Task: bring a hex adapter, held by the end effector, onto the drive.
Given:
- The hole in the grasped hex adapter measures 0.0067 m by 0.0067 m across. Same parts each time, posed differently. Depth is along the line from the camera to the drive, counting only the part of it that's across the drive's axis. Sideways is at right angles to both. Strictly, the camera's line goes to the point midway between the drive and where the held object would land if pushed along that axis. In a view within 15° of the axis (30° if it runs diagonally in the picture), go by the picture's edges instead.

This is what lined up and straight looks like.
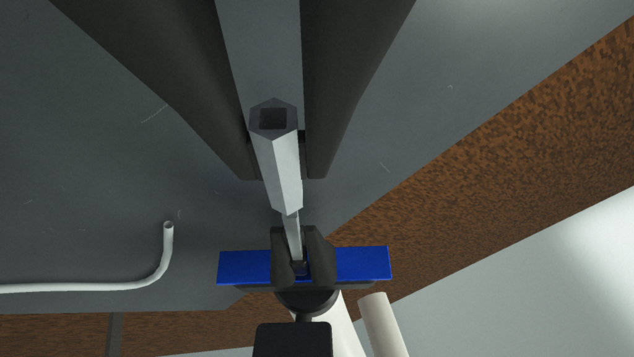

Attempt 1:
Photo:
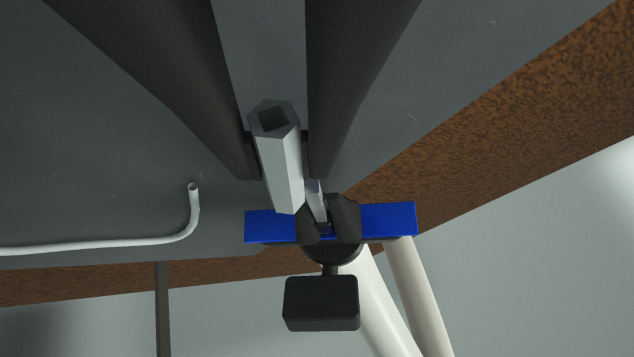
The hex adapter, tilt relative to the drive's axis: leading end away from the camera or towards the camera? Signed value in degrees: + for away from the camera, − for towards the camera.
-8
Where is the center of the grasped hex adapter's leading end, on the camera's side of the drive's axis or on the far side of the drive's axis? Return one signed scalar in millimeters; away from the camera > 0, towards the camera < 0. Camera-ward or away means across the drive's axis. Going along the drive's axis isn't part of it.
-1.4
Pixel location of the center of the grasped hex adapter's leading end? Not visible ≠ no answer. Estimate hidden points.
(287, 199)
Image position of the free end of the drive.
(310, 185)
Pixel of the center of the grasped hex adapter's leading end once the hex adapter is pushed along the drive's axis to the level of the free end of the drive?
(288, 200)

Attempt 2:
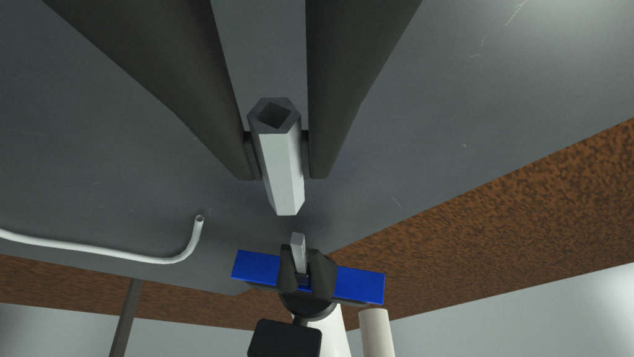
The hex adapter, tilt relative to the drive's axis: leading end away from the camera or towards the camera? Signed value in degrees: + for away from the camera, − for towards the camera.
-2
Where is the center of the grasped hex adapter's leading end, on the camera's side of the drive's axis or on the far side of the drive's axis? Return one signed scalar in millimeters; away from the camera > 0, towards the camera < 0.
1.1
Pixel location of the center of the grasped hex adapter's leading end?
(286, 201)
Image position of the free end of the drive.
(297, 238)
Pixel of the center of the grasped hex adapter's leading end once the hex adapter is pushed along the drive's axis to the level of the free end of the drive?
(293, 237)

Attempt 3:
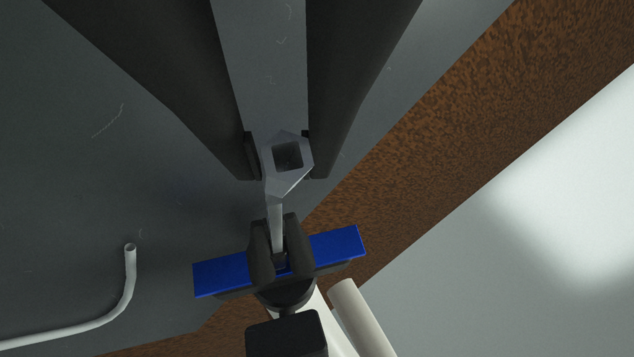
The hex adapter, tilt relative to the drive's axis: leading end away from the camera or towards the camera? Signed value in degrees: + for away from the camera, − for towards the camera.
22
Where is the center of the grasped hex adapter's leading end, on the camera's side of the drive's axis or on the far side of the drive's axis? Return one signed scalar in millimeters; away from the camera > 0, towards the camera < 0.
0.4
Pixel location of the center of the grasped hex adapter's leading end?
(277, 181)
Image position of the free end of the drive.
(273, 198)
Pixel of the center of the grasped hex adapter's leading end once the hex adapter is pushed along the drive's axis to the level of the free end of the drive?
(278, 197)

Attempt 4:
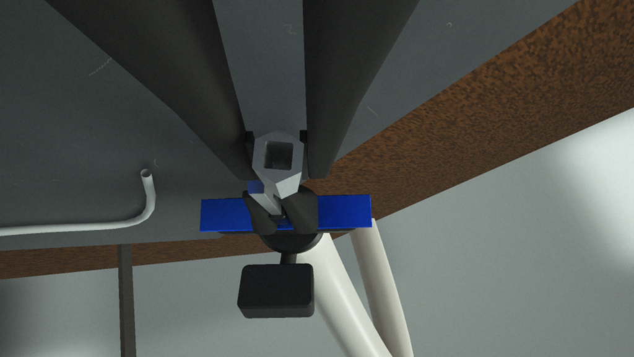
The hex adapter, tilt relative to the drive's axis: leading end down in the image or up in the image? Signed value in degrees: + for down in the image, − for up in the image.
-5
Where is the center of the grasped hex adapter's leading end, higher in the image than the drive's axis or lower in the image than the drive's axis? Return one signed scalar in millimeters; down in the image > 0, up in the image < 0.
-1.4
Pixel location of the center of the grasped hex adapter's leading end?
(283, 181)
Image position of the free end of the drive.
(256, 185)
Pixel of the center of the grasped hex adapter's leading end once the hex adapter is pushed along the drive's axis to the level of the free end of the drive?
(283, 182)

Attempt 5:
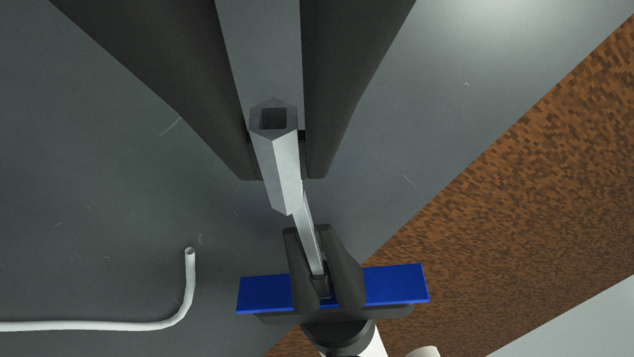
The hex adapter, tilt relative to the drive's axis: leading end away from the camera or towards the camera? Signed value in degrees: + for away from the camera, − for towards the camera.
12
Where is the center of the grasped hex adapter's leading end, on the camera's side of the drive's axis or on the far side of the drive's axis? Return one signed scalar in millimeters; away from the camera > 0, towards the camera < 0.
-1.5
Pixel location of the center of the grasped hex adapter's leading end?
(287, 199)
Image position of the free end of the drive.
(296, 196)
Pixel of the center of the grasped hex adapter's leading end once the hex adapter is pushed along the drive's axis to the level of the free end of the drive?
(288, 201)

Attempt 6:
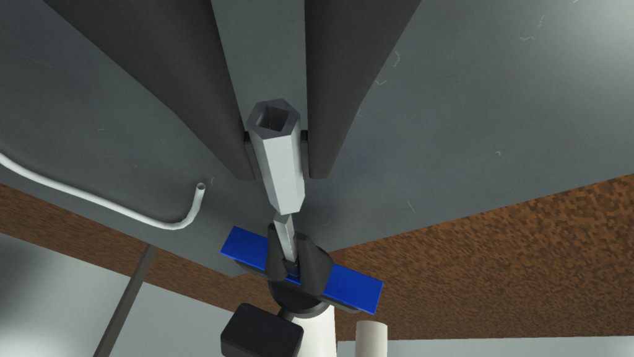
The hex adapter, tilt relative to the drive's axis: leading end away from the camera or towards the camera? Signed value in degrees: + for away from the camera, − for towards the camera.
0
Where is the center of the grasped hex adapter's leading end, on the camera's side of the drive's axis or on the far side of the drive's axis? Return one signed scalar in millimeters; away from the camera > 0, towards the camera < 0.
-3.1
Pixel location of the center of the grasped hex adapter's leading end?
(287, 199)
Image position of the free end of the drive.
(282, 216)
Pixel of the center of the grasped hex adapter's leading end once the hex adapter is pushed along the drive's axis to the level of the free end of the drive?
(291, 220)
